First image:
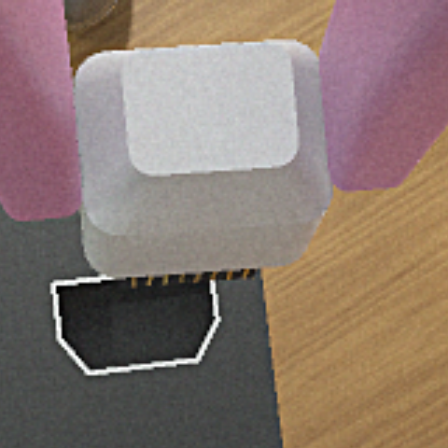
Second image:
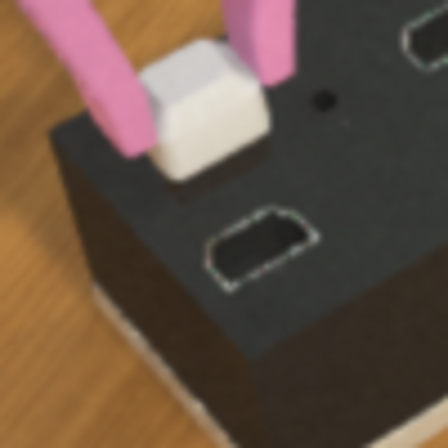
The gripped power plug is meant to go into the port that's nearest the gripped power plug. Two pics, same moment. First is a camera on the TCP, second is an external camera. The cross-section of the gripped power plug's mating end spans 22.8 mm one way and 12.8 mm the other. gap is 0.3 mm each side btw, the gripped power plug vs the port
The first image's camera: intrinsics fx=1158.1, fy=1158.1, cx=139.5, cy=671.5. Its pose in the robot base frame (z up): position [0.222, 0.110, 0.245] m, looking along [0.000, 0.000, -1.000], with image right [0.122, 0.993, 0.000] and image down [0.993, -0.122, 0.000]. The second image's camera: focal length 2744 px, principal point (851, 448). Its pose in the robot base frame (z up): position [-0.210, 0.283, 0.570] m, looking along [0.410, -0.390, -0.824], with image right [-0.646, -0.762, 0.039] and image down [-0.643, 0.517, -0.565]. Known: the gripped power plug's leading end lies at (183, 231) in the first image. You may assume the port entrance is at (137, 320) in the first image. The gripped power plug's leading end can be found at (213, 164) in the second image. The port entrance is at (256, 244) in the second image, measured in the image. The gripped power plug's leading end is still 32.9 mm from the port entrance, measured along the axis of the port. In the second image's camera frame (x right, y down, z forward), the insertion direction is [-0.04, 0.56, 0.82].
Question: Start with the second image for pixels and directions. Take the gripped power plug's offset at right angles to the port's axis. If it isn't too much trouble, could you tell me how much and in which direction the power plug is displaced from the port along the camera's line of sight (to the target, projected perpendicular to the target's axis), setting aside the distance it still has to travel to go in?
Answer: 2.5 mm toward the camera
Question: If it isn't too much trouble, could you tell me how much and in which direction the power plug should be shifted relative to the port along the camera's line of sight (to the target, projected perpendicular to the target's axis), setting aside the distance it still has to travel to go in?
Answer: 2.5 mm away from the camera
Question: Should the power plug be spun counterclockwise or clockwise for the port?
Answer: Counterclockwise
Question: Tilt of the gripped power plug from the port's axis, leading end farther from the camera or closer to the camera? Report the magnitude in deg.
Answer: 1° farther
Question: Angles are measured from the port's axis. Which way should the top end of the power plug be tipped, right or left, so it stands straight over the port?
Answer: It should be tipped right.
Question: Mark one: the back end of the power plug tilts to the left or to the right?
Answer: left
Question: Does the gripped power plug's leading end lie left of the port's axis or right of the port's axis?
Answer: Left
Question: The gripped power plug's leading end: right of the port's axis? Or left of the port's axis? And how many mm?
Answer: 5.2 mm left
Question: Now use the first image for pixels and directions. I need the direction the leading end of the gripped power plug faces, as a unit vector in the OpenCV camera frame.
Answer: [-0.05, 0.00, 1.00]
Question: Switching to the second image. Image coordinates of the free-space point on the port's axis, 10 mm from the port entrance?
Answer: (250, 217)
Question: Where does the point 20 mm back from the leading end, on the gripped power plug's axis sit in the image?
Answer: (195, 106)
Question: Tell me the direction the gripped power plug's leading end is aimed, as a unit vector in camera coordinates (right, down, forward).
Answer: [0.00, 0.54, 0.84]
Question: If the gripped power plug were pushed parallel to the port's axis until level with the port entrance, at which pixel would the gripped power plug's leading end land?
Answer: (235, 257)
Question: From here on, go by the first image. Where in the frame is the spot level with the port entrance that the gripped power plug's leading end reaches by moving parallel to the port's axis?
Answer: (175, 314)
